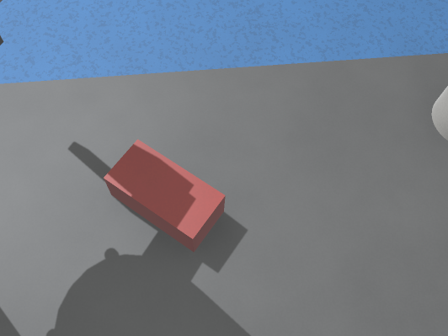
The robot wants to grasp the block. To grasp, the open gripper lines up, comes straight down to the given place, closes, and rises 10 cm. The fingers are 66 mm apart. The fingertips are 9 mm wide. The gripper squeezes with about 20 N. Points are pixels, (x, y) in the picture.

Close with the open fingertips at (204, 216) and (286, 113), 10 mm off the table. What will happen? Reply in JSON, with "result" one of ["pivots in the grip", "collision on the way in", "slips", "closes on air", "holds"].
{"result": "collision on the way in"}
